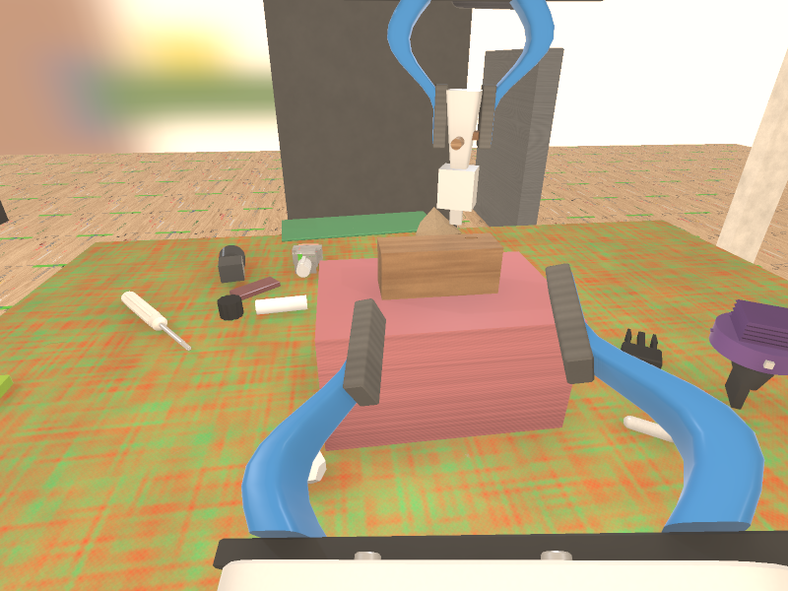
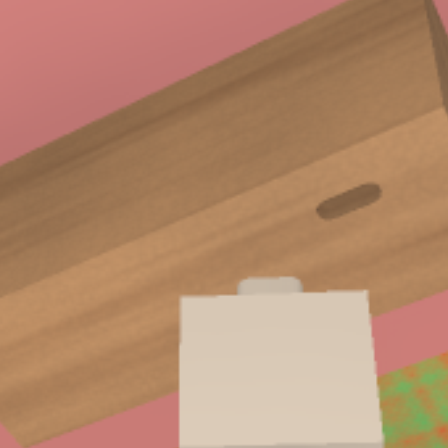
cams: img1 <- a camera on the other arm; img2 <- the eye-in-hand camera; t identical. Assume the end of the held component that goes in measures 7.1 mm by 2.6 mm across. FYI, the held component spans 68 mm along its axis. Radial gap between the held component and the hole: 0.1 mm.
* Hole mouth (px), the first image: (471, 237)
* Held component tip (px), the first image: (455, 224)
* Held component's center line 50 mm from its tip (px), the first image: (462, 129)
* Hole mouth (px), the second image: (348, 201)
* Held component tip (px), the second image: (269, 286)
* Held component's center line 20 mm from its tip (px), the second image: (275, 418)
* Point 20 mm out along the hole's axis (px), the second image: (361, 325)
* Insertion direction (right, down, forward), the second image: [0.05, -0.78, 0.63]
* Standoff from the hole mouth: 8.6 mm
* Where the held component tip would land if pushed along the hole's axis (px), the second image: (267, 236)
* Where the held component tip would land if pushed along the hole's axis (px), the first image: (454, 238)
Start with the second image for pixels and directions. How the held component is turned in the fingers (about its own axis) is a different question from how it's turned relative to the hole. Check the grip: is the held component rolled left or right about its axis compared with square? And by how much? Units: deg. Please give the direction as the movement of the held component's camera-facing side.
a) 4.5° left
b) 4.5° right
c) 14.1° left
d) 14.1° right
d
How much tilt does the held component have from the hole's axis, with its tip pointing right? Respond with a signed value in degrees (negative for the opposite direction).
0.0
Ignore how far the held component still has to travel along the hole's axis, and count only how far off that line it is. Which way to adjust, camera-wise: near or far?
Near.
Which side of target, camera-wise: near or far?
Far.
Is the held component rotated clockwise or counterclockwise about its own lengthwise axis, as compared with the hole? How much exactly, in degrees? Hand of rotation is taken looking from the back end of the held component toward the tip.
Clockwise, 25.3°
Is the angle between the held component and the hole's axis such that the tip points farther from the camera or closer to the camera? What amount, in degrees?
0.0°
